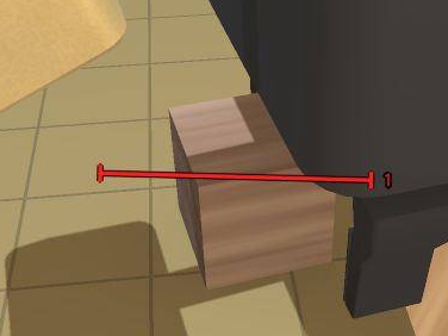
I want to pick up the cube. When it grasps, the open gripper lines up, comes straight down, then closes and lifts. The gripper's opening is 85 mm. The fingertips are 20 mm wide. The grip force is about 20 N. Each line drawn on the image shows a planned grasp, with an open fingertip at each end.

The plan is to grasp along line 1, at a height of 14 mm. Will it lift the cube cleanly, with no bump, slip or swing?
Yes
